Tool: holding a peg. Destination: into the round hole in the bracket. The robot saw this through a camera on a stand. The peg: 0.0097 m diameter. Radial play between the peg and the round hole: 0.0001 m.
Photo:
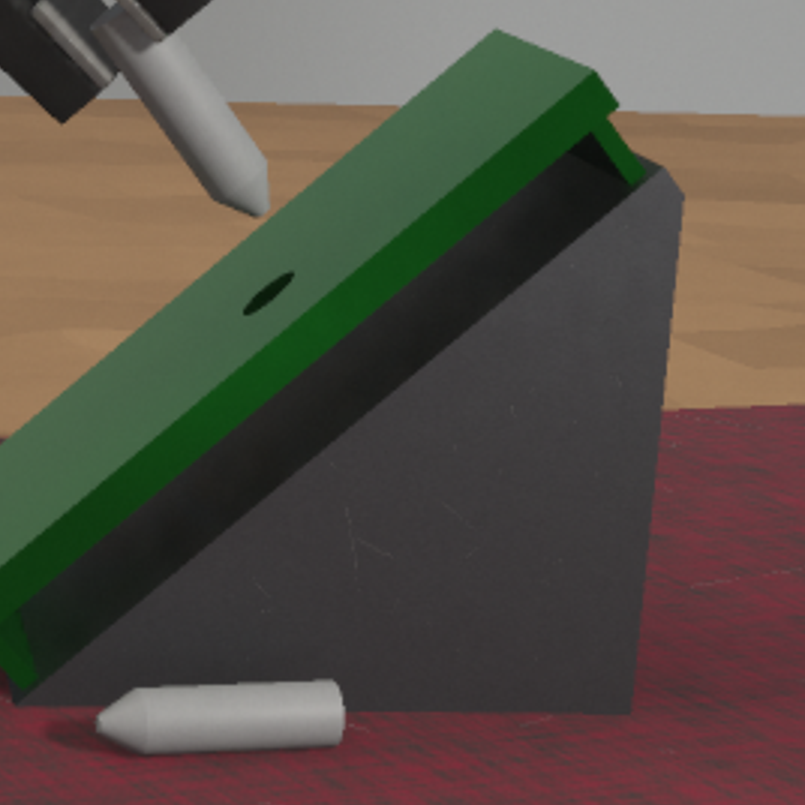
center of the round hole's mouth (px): (268, 293)
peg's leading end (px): (262, 212)
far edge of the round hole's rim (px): (263, 287)
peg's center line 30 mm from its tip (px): (139, 38)
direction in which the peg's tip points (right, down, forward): [0.55, 0.70, 0.45]

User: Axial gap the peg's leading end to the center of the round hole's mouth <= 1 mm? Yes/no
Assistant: no
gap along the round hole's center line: 11.7 mm
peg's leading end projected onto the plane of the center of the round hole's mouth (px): (312, 276)

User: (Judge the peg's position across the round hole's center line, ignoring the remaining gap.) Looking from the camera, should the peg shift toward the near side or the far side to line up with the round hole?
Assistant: Far side

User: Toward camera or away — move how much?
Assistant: 9.5 mm away from the camera.

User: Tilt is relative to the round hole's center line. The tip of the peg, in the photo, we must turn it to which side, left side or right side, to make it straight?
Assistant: right

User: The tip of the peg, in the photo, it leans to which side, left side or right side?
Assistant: left

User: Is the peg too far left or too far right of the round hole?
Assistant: right
